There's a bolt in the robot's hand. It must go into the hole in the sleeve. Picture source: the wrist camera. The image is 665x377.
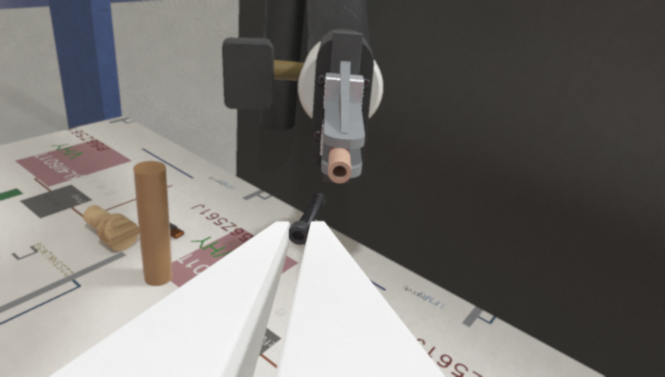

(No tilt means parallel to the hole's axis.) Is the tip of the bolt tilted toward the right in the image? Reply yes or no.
yes

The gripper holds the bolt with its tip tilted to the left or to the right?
The tip is tilted to the right.

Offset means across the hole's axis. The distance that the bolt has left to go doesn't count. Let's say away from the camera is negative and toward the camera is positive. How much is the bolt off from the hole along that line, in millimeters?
-8 mm

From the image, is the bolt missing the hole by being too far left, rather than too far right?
Yes

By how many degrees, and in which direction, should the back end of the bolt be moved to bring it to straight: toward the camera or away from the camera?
3°, toward the camera

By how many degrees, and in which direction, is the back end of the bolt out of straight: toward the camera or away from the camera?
3°, away from the camera

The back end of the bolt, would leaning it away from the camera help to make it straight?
No
